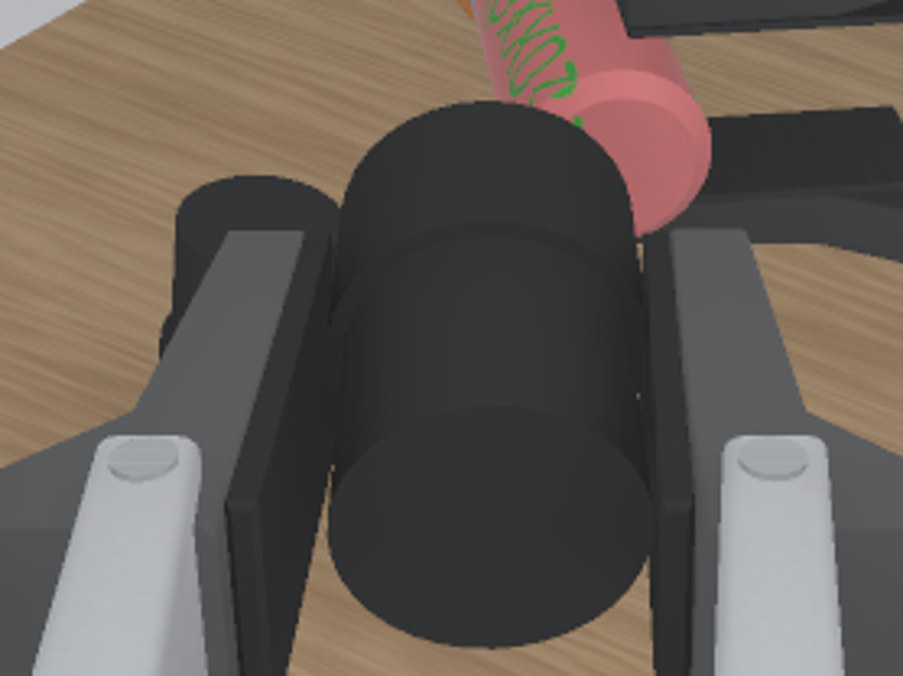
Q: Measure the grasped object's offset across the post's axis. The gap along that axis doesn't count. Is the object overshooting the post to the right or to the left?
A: left
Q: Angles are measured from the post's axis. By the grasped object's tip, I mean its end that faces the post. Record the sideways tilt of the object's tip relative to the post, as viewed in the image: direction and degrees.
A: Right, 6°
